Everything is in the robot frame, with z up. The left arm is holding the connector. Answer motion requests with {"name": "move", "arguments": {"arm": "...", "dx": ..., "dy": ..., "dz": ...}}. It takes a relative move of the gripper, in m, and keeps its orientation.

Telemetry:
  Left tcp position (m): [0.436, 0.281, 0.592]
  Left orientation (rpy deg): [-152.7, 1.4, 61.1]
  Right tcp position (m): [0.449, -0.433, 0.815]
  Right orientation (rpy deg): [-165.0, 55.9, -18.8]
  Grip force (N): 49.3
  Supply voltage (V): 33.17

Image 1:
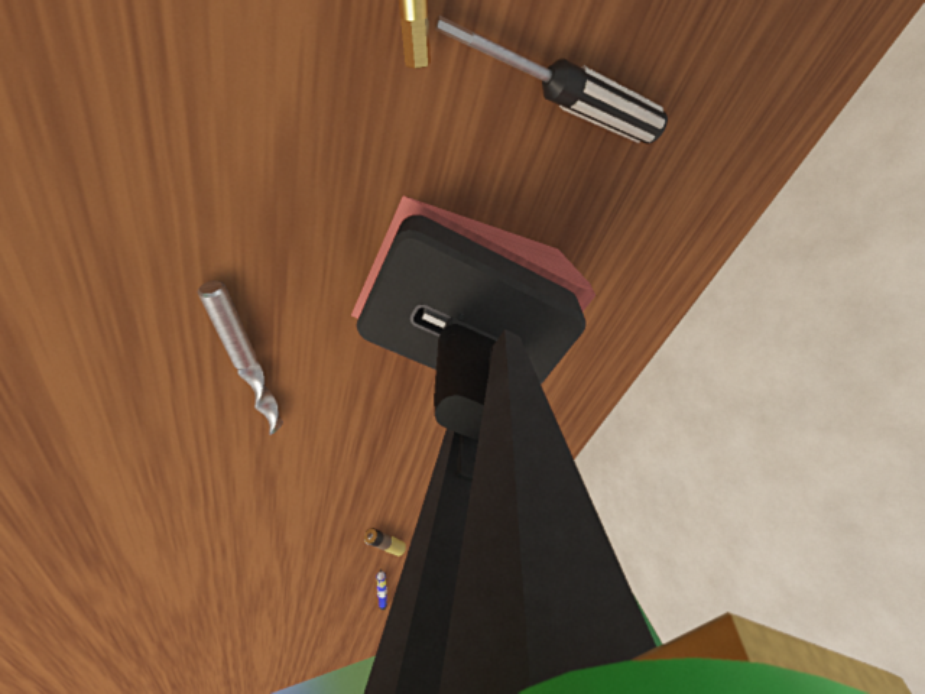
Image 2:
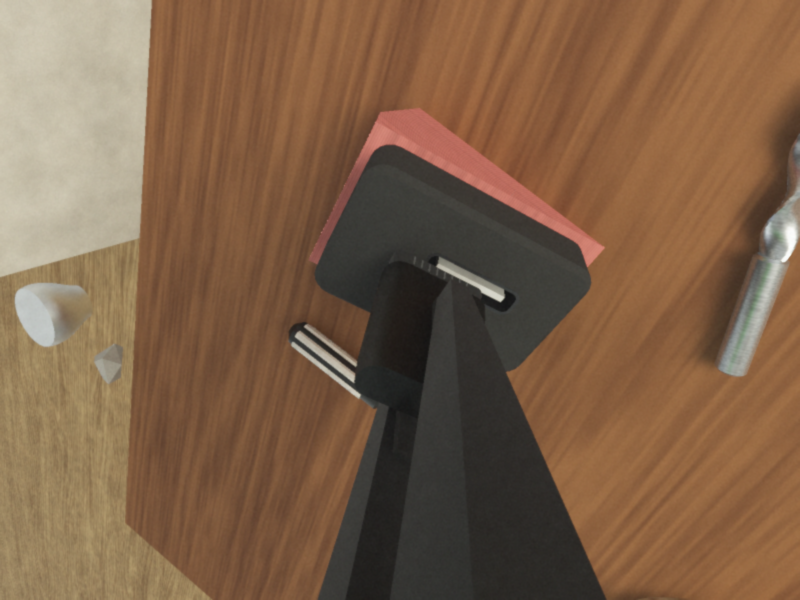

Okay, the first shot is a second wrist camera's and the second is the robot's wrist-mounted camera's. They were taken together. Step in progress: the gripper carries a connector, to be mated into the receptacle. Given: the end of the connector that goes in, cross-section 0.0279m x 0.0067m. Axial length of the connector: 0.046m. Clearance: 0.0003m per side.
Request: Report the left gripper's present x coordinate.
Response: 0.436
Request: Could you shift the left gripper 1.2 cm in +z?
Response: {"name": "move", "arguments": {"arm": "left", "dx": 0.000, "dy": 0.000, "dz": 0.012}}
